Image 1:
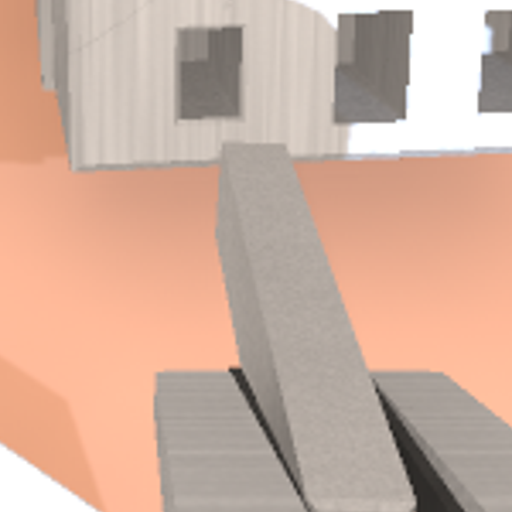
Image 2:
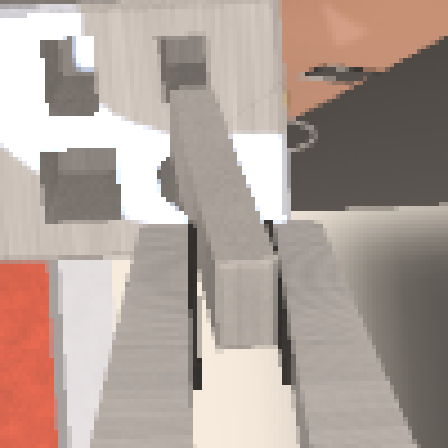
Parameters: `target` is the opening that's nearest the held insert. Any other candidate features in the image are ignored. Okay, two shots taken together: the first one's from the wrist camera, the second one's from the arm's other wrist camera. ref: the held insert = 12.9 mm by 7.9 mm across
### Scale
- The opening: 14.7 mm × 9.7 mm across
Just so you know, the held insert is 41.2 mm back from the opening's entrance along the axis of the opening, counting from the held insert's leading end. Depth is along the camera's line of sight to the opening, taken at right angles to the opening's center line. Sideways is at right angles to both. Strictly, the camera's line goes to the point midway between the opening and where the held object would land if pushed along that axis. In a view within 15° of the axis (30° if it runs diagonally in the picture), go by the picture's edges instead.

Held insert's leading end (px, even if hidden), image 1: (249, 188)
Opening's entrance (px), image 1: (210, 75)
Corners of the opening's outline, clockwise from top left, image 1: (179, 31), (243, 28), (241, 118), (179, 121)
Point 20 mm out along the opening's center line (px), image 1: (234, 117)
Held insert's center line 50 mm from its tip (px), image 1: (303, 388)
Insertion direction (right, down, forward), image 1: [-0.01, -0.35, 0.94]
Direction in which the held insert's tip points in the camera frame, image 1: [0.08, -0.35, 0.93]
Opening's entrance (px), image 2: (183, 70)
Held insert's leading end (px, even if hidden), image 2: (191, 119)
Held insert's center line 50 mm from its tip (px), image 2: (222, 224)
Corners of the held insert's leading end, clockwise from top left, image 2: (172, 91), (208, 89), (209, 148), (174, 149)
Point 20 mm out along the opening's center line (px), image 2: (183, 97)
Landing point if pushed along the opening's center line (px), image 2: (191, 60)
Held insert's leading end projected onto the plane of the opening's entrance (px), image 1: (198, 89)
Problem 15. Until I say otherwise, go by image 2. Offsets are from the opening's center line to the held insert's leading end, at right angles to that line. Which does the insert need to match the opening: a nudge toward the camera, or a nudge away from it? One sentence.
It needs a nudge away from the camera.
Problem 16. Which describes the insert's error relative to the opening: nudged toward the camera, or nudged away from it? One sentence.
It's nudged toward the camera.
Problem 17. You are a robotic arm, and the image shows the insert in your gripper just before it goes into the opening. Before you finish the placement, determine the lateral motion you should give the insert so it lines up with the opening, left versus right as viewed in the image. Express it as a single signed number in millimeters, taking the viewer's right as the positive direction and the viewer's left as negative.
-2 mm
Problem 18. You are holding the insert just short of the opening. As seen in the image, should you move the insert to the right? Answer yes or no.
No
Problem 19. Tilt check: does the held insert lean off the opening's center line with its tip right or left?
Left
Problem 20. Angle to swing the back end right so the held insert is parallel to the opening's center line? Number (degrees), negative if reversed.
-5.1
